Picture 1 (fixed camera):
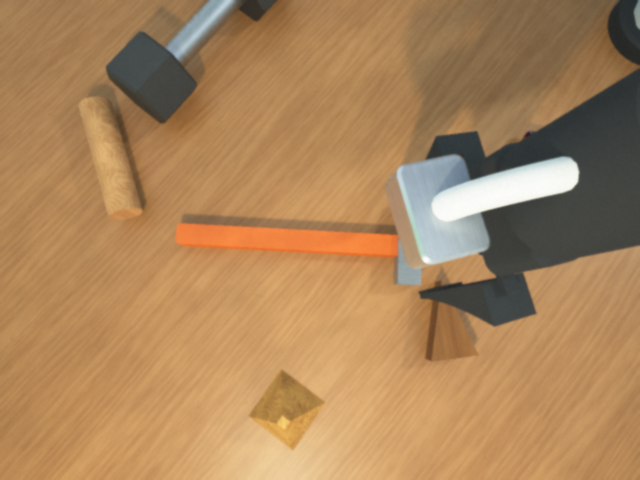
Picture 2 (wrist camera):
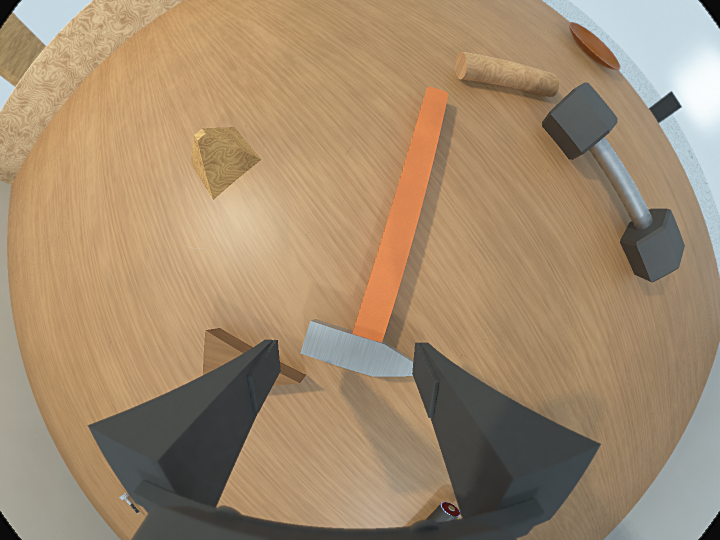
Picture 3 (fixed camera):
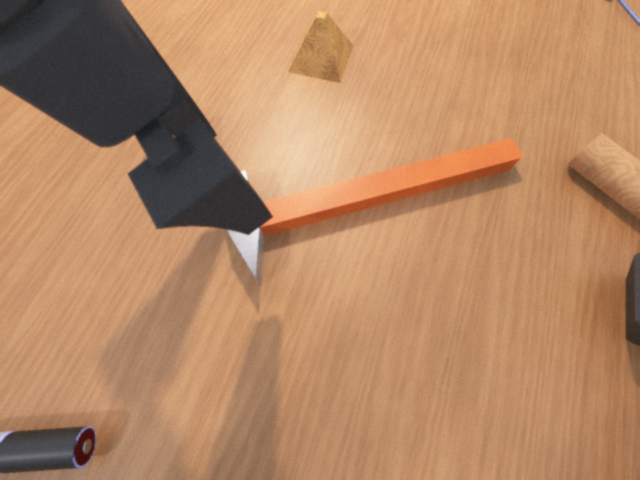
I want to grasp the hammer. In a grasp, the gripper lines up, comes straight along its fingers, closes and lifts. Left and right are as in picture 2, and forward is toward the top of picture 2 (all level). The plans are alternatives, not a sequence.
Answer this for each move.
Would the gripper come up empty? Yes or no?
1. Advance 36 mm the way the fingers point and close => Yes
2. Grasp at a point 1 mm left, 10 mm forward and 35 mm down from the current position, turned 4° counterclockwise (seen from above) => Yes
